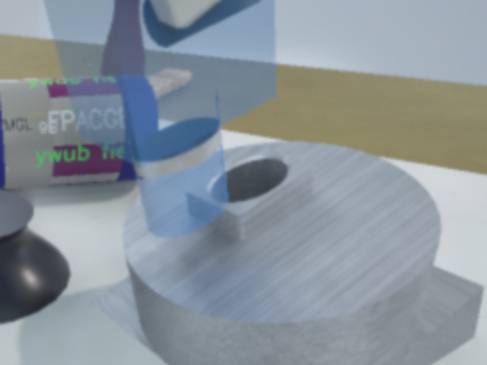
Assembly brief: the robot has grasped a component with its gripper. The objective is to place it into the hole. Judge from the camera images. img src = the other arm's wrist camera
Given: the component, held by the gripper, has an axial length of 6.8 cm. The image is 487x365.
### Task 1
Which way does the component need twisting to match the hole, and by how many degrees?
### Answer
Counterclockwise, 5°
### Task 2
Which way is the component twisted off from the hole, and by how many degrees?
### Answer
Clockwise, 5°
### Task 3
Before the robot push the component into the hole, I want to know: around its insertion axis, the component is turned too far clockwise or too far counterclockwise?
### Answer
Too far clockwise
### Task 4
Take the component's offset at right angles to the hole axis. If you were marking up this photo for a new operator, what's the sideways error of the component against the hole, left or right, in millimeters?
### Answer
Left, 15 mm
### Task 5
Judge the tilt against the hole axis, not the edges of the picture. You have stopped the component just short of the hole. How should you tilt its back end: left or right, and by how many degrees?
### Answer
Right, 2°
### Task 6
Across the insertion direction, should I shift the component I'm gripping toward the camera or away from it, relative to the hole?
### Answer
I should shift it away from the camera.
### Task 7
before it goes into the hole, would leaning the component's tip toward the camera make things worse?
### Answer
yes
